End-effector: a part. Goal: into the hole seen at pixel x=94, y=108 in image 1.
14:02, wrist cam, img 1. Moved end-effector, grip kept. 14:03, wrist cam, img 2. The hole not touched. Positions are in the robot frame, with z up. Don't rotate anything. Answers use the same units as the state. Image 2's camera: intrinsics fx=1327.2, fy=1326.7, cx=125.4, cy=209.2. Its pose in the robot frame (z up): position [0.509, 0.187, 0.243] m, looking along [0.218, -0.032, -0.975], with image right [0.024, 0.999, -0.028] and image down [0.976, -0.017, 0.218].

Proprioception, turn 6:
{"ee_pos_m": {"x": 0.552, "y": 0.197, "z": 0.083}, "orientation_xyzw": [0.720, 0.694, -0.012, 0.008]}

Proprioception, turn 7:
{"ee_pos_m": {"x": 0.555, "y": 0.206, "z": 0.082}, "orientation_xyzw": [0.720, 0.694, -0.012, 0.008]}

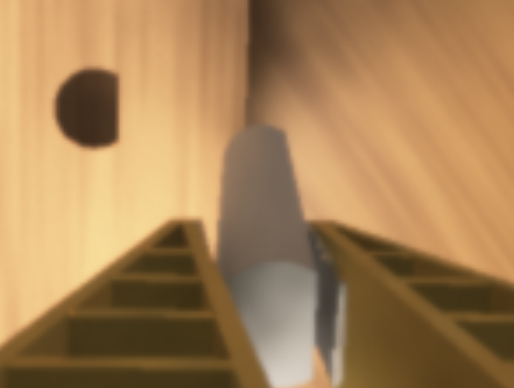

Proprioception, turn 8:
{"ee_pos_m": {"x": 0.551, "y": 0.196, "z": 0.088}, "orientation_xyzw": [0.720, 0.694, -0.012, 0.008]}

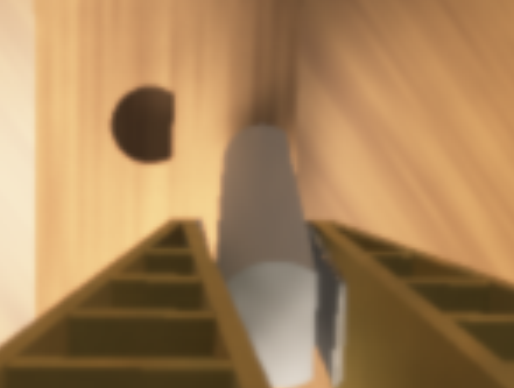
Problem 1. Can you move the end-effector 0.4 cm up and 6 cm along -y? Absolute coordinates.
{"x": 0.551, "y": 0.136, "z": 0.092}
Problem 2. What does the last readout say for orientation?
[0.720, 0.694, -0.012, 0.008]
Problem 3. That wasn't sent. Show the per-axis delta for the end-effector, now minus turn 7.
{"x": -0.004, "y": -0.010, "z": 0.006}
